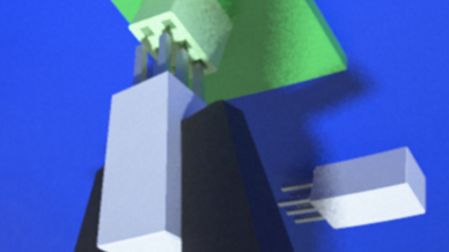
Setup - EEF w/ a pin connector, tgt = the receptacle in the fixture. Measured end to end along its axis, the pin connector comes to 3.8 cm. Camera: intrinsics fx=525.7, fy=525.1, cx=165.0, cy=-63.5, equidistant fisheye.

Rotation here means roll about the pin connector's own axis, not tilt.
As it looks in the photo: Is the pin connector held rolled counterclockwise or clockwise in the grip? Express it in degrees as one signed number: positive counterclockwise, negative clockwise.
-11.5
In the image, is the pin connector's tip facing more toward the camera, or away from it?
Away
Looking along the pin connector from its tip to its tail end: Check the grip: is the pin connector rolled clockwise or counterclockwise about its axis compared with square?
Counterclockwise
